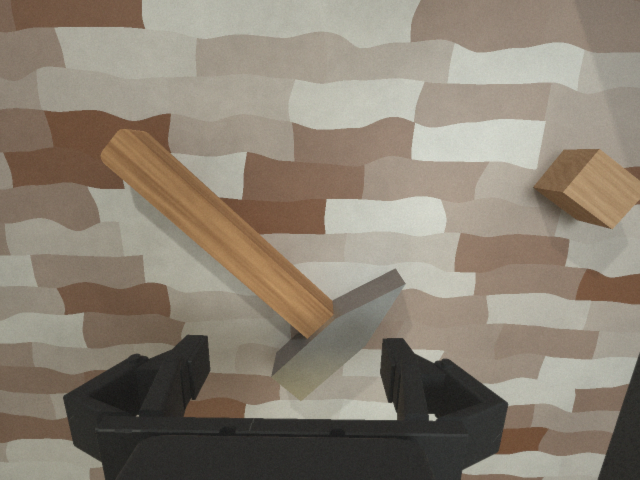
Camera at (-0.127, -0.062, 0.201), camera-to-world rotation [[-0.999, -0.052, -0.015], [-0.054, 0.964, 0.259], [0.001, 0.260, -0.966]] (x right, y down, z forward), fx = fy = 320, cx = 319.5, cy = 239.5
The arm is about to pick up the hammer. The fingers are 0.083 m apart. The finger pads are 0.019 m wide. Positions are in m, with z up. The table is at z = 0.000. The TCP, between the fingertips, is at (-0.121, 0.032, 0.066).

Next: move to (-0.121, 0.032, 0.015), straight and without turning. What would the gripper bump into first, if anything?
The hammer

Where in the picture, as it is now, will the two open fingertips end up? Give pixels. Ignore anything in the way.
(235, 304) and (366, 307)

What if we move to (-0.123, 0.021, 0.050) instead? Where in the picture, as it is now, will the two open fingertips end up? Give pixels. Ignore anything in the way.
(223, 314) and (382, 317)
